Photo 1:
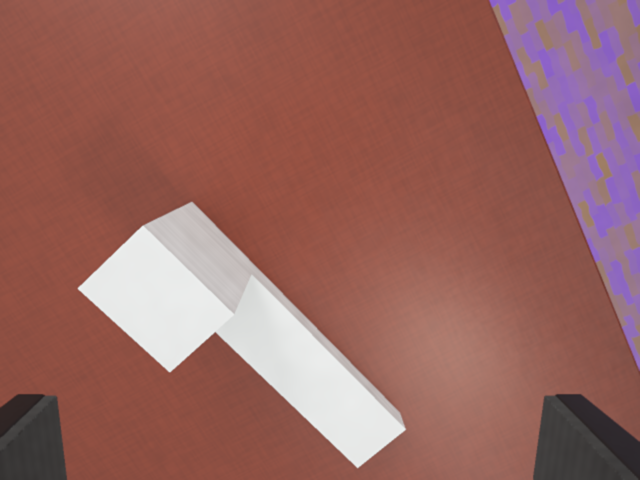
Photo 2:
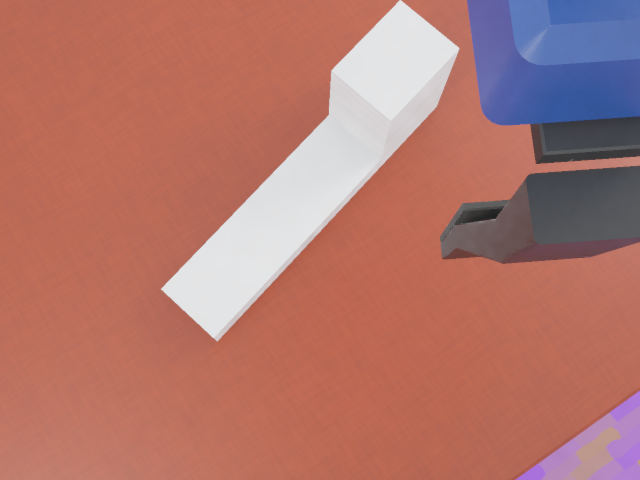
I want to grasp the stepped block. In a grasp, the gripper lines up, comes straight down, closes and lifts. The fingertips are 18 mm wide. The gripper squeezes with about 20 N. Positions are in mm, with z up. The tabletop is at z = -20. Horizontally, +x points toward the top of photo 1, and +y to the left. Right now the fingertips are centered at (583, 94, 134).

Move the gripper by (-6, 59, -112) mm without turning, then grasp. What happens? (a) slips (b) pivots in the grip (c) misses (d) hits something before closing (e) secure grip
e

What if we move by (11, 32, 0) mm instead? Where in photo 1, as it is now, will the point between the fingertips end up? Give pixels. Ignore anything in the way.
(126, 387)

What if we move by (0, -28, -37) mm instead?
(408, 347)

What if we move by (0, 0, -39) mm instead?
(305, 345)

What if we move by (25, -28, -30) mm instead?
(421, 264)

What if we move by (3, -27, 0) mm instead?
(448, 418)

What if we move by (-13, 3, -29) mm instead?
(293, 410)

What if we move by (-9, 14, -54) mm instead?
(260, 351)
